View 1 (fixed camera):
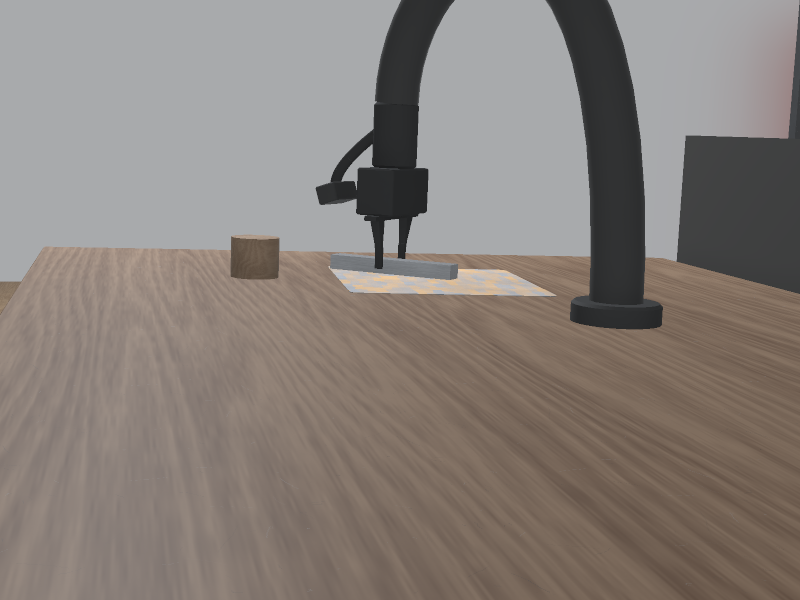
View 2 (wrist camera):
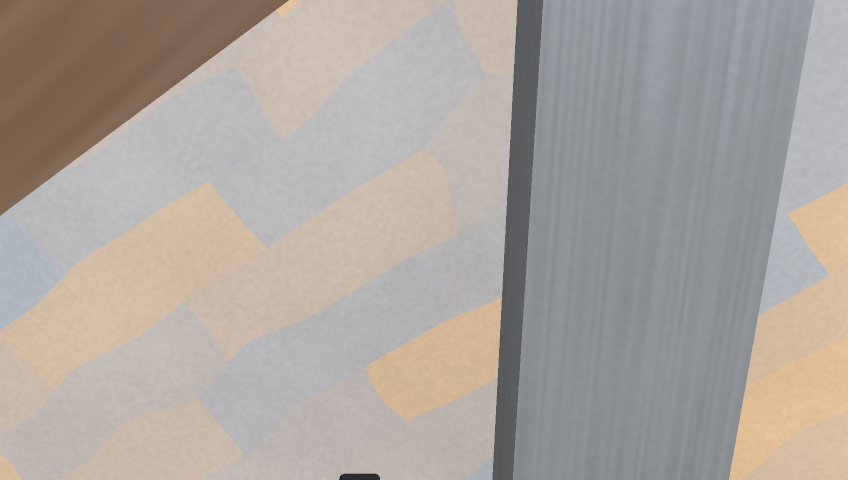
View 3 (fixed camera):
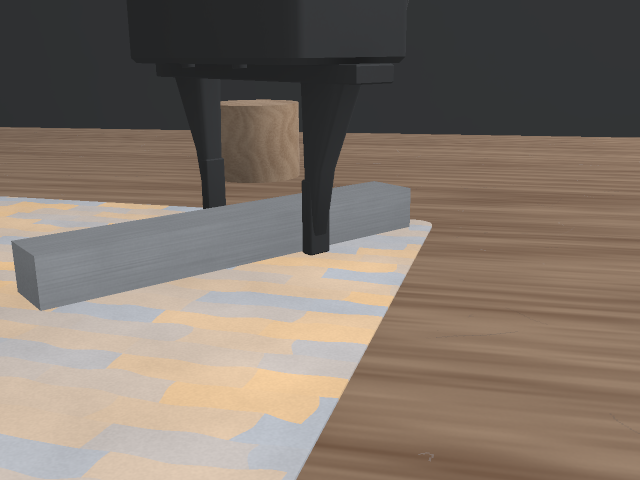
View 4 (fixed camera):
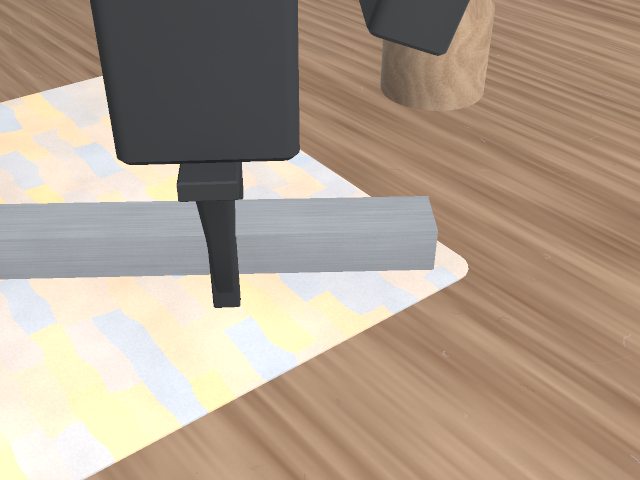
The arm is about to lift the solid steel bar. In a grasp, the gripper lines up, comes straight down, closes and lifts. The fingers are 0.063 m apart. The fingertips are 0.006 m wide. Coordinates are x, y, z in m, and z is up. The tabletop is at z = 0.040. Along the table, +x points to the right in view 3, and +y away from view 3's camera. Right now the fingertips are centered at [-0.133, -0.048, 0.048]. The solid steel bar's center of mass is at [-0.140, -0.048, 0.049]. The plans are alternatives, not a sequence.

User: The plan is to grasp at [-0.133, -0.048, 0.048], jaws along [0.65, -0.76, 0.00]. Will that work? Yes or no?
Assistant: Yes

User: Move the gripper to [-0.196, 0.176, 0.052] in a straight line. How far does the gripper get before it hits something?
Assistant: About 0.027 m

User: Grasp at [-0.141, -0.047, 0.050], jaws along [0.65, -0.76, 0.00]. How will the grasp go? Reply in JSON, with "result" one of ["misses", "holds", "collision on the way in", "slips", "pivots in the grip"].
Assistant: {"result": "holds"}

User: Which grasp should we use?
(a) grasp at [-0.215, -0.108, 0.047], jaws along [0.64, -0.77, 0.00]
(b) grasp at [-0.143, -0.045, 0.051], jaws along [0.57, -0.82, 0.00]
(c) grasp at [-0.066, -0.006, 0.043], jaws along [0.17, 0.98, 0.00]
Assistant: (b)

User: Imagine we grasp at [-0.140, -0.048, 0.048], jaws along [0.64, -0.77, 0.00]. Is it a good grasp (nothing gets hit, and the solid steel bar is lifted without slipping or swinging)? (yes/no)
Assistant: yes

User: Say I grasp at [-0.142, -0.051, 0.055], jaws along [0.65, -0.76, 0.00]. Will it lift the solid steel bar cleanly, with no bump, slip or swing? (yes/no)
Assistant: yes

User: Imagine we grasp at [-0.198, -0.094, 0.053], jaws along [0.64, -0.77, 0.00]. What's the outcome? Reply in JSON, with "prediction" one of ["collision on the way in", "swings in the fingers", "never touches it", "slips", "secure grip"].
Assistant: {"prediction": "swings in the fingers"}

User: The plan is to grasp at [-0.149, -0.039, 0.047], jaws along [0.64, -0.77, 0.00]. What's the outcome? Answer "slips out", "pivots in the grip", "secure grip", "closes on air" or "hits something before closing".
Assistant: secure grip

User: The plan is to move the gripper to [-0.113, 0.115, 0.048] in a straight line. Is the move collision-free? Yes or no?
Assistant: No
